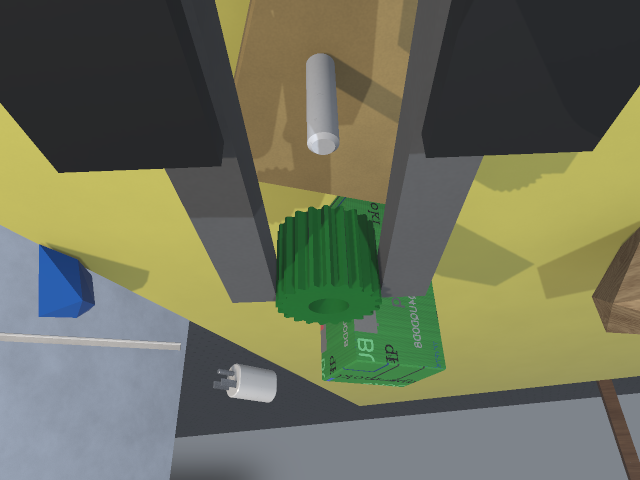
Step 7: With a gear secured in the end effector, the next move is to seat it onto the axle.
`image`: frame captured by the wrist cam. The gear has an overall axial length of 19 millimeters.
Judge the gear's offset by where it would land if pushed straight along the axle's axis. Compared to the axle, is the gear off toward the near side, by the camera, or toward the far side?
Toward the far side, 3 mm.

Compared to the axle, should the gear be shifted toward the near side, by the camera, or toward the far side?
Toward the near side, 3 mm.

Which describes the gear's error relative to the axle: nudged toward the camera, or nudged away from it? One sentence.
It's nudged away from the camera.
